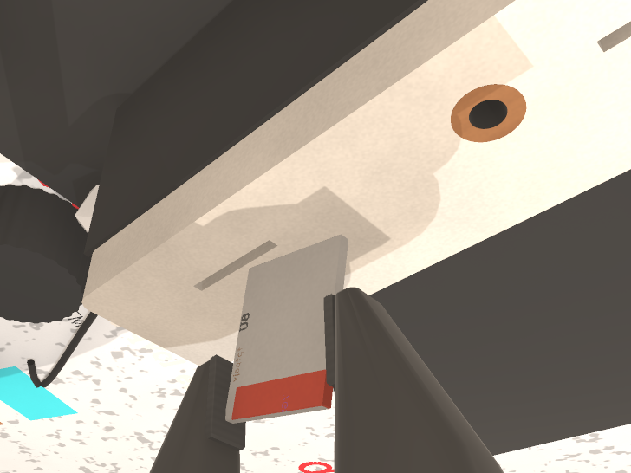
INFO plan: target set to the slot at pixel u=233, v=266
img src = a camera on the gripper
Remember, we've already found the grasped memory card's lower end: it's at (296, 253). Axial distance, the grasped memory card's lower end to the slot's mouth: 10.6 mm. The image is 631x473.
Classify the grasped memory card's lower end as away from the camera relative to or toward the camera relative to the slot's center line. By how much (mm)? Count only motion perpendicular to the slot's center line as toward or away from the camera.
toward, 18.8 mm
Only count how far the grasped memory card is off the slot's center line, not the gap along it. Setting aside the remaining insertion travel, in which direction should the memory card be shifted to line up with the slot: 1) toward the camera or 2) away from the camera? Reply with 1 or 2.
2
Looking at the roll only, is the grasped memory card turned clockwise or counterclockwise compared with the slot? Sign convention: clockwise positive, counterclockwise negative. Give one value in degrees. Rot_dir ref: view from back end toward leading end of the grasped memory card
0.0
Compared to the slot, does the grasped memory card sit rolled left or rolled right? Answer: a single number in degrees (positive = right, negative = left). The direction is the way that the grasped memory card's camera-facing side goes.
0.0
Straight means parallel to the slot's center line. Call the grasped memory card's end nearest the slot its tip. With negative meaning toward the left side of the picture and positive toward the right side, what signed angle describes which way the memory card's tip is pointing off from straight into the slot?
+5.2°
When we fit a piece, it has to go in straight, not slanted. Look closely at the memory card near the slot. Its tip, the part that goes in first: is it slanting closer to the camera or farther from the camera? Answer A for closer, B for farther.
A
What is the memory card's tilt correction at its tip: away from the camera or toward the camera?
The tip needs 9.8° away from the camera.
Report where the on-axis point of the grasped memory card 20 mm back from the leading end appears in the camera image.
(282, 351)
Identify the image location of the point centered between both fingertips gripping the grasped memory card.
(282, 335)
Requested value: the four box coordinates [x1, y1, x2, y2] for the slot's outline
[193, 239, 277, 291]
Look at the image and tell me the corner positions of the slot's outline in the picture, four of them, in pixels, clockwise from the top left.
(193, 286), (269, 239), (277, 245), (201, 291)
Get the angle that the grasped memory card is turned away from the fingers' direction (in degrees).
12.3°
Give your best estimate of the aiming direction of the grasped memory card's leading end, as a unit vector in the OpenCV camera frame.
[0.14, -0.91, 0.39]
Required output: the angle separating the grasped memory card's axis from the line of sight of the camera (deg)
60.8°
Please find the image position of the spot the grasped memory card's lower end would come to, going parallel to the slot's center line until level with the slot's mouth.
(296, 211)
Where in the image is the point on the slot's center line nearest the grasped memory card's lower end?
(230, 306)
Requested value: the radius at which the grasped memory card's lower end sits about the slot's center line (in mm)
22.6 mm
